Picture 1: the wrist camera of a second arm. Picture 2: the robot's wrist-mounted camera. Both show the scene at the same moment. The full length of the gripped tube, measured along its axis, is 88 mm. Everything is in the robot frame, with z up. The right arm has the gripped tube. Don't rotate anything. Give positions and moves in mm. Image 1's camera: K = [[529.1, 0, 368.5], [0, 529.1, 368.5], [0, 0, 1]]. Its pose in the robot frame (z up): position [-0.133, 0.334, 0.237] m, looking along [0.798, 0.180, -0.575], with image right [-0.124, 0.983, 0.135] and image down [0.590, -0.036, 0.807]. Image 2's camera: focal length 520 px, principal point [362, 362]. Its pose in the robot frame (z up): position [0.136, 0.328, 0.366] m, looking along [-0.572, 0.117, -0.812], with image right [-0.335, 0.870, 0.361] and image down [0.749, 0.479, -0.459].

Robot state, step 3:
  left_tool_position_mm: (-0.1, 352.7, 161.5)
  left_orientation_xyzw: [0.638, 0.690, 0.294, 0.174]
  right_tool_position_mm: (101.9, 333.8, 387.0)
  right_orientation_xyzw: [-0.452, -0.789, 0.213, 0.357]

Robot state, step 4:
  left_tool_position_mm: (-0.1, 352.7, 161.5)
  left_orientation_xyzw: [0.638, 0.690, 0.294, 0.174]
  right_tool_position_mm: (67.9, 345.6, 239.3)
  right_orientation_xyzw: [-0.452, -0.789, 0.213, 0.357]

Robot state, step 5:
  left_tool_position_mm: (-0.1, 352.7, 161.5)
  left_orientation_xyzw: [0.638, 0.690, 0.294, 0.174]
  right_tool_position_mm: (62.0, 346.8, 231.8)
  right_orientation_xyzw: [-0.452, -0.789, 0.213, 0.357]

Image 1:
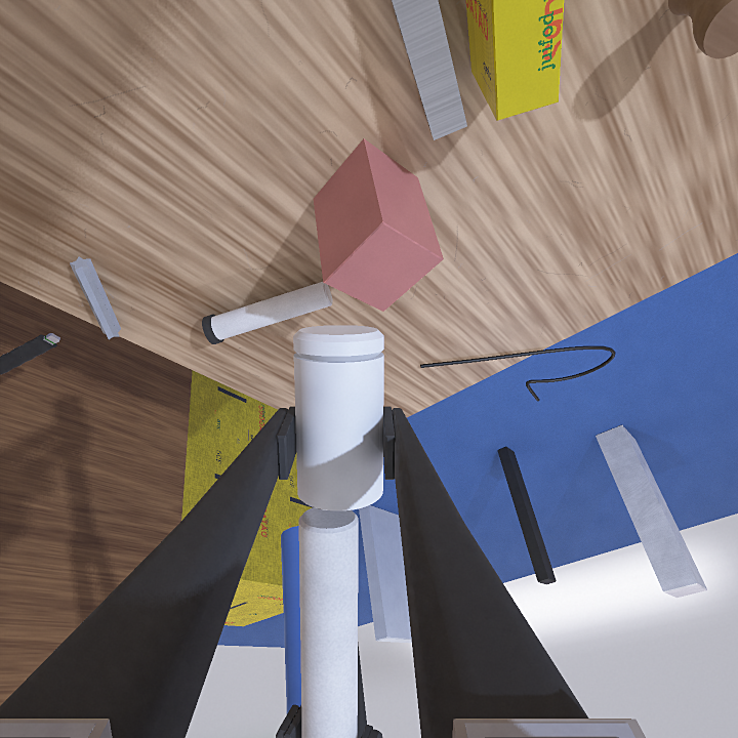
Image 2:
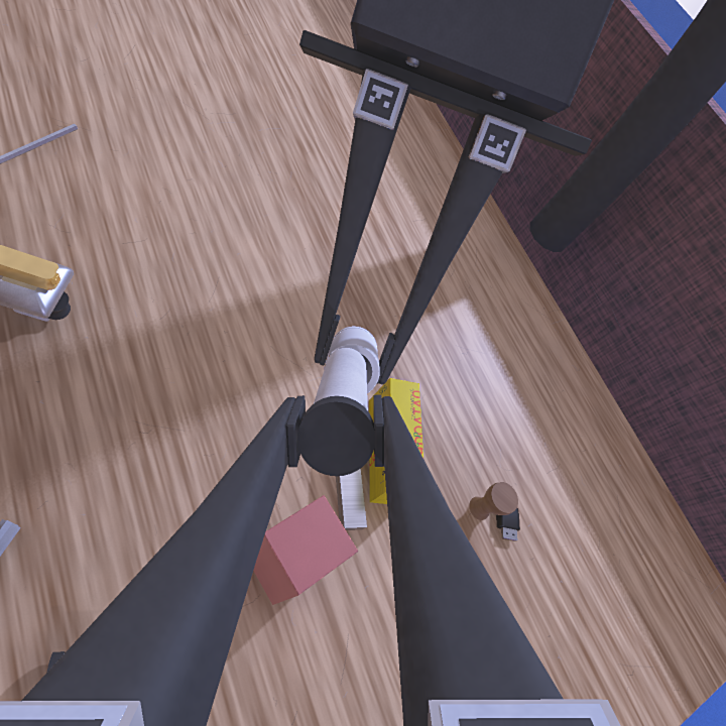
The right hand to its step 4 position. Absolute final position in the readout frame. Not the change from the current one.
(67.9, 345.6, 239.3)
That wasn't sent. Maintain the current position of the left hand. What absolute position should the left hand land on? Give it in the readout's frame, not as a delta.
(-0.1, 352.7, 161.5)
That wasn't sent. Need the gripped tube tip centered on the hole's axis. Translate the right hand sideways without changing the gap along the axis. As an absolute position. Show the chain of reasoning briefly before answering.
Now at (62.0, 346.8, 231.8)
Move by (1.4, 3.8, -1.5)
x: 62.0 + 1.4 = 63.4
y: 346.8 + 3.8 = 350.6
z: 231.8 - 1.5 = 230.3
Answer: (63.4, 350.6, 230.3)
